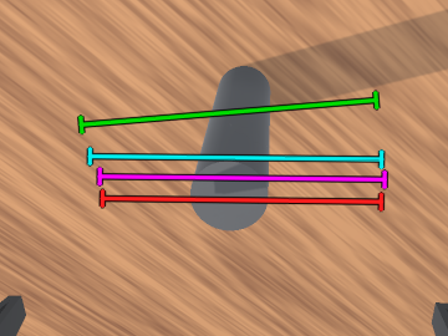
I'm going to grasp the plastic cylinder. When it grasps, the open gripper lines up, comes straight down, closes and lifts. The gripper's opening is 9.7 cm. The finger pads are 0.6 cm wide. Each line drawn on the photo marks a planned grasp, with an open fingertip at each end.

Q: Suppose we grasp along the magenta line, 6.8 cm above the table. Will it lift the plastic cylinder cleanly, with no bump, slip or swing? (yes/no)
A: yes
